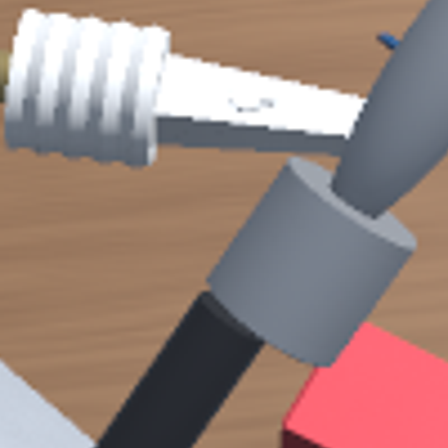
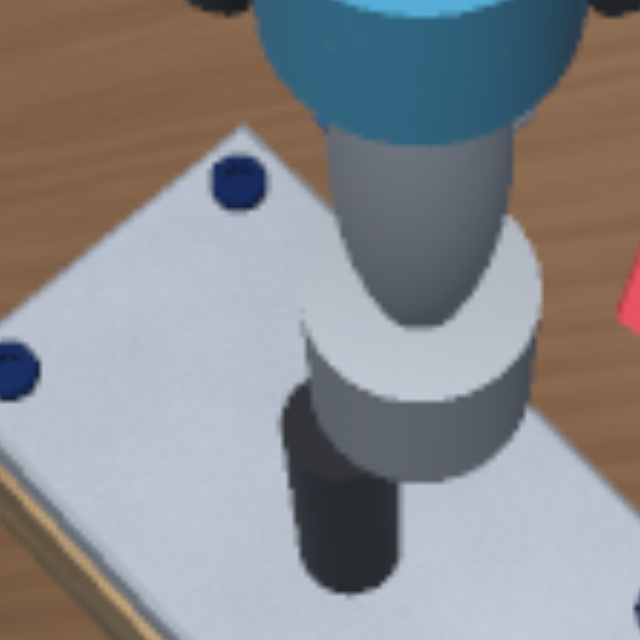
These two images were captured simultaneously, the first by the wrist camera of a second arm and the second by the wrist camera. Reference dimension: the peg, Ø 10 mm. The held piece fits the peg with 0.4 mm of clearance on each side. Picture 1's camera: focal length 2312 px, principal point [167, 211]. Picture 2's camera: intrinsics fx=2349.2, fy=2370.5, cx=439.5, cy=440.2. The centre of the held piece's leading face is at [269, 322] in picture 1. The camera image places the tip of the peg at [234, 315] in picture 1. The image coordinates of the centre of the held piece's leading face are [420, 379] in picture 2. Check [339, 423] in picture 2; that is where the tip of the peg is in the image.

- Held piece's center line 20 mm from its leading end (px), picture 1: [361, 190]
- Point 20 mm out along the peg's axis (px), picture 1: [327, 180]
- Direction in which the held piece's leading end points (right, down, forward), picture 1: [-0.54, 0.81, 0.23]
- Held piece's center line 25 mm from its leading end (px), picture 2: [420, 250]
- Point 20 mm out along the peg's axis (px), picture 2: [331, 327]
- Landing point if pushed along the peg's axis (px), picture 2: [420, 380]
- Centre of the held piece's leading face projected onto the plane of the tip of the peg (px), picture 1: [268, 323]
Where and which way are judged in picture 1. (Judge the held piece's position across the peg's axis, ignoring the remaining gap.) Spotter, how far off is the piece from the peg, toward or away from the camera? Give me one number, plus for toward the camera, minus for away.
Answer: -7 mm
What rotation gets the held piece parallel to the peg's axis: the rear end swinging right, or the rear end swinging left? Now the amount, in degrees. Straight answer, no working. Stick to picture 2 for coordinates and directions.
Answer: 0°
